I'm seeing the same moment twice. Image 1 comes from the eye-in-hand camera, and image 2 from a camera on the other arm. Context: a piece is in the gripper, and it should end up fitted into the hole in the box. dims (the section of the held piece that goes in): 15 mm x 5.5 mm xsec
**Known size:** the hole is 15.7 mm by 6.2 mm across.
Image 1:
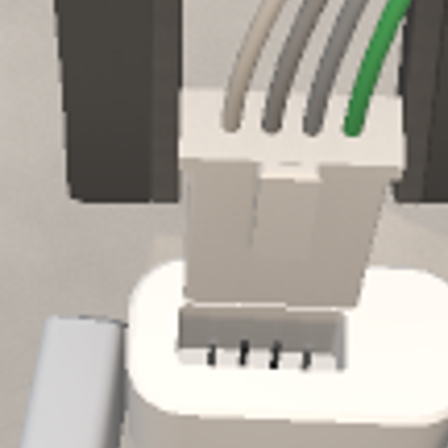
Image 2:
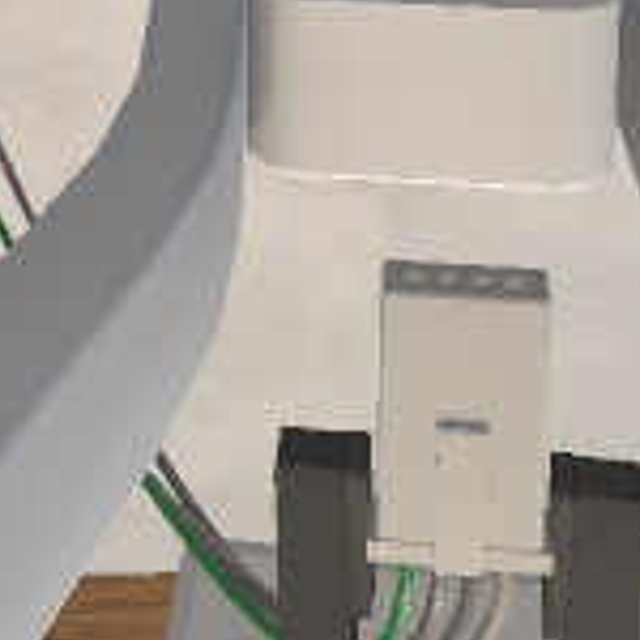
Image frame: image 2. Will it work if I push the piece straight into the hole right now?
Yes. It's lined up and straight, so slide it straight in.

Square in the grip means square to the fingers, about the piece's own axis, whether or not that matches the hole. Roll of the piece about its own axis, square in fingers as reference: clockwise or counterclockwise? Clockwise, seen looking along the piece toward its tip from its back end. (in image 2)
clockwise
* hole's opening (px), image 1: [262, 337]
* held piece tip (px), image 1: [270, 277]
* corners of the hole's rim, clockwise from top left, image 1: [178, 303], [346, 310], [347, 372], [176, 364]
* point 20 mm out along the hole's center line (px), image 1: [276, 239]
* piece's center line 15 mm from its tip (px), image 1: [282, 195]
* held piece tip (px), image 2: [465, 279]
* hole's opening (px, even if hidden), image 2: [468, 145]
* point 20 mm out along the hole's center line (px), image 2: [462, 356]
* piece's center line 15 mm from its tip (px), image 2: [461, 434]
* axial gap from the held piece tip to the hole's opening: 13 mm
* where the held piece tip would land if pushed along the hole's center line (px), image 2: [468, 145]
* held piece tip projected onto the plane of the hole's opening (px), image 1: [262, 337]

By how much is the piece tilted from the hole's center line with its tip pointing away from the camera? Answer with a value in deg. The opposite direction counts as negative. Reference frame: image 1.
0
